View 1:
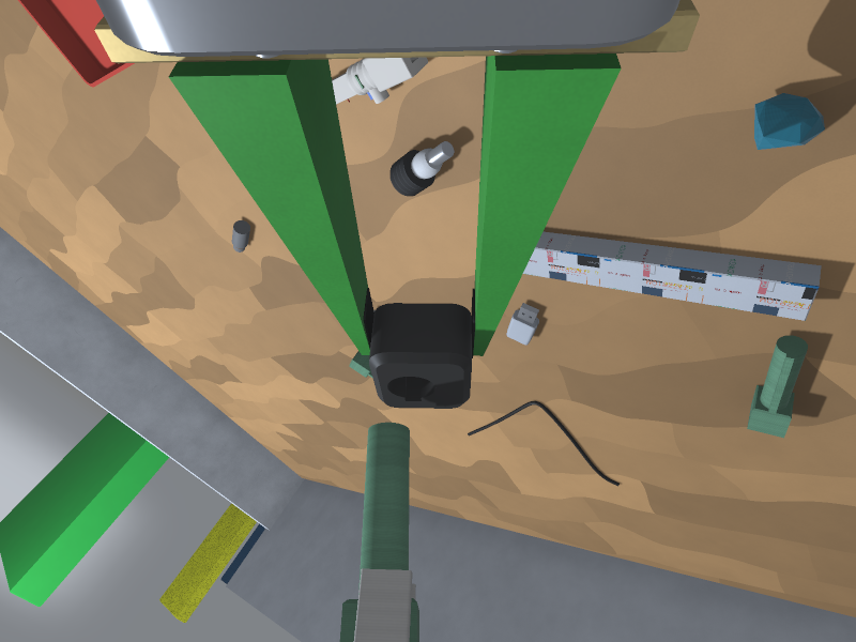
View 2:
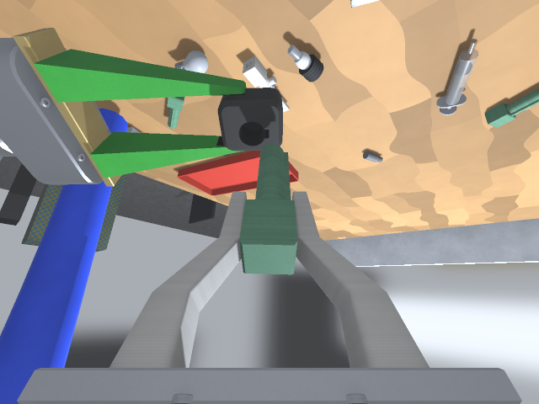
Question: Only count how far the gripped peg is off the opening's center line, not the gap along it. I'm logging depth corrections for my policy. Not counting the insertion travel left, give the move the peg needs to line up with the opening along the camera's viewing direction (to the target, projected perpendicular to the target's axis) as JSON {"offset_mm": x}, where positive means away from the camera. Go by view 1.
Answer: {"offset_mm": -12.1}
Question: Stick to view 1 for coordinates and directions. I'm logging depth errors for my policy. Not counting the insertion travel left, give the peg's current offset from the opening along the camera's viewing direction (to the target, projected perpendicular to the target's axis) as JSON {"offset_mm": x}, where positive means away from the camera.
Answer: {"offset_mm": 12.1}
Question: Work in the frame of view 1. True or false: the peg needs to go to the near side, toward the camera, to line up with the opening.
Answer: True
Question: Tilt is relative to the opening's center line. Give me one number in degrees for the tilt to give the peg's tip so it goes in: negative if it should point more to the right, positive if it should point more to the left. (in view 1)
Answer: -2°
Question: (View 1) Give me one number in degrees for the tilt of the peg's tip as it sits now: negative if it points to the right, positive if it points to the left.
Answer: +2°
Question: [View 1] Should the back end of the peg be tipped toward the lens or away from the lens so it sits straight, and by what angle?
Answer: Away from the lens, 2°
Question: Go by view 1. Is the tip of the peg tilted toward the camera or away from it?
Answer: away
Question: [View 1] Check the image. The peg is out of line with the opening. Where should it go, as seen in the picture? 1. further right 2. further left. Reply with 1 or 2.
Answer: 1
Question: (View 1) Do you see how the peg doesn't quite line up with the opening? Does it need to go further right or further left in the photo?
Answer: It needs to go further right.
